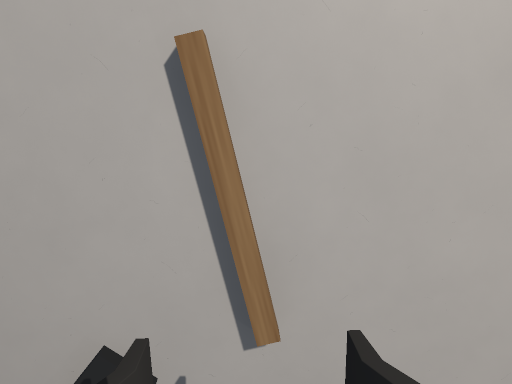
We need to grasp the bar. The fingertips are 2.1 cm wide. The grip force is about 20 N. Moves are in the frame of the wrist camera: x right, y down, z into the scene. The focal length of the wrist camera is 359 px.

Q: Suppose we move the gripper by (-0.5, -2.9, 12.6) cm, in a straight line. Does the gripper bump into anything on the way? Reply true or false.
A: false

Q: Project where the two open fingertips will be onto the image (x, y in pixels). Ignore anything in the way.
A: (197, 236) and (294, 233)

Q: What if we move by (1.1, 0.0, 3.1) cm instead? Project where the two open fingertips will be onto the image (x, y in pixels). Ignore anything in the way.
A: (199, 330) and (354, 324)

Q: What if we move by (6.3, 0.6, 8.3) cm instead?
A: (304, 306) and (419, 301)

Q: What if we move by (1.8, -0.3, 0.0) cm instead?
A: (204, 357) and (397, 349)
